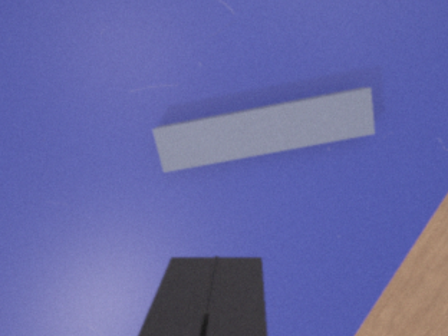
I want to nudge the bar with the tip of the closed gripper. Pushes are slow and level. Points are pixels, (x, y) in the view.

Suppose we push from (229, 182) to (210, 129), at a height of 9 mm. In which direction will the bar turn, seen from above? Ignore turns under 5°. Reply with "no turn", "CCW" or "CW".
CW
